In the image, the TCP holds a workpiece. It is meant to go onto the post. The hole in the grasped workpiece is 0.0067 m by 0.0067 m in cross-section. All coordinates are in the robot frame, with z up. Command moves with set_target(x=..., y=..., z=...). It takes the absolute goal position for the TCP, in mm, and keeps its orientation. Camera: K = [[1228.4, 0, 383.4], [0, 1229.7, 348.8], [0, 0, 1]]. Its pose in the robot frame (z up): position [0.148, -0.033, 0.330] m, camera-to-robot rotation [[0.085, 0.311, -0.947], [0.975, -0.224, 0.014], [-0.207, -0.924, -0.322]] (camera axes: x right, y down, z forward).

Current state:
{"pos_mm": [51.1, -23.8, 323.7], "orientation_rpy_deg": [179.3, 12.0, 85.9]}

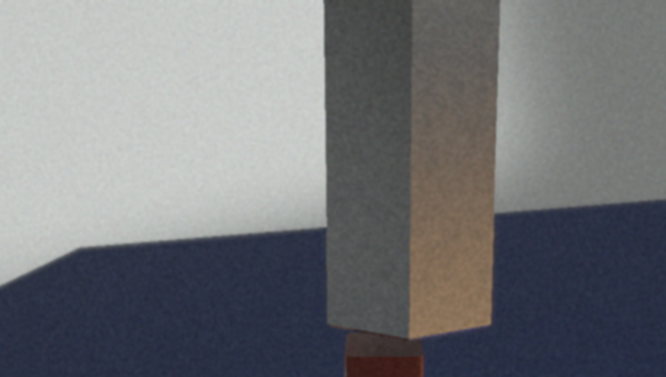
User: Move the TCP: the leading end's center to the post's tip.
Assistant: set_target(x=51.9, y=-26.4, z=321.9)
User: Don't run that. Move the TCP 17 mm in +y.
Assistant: set_target(x=51.1, y=-6.8, z=323.7)
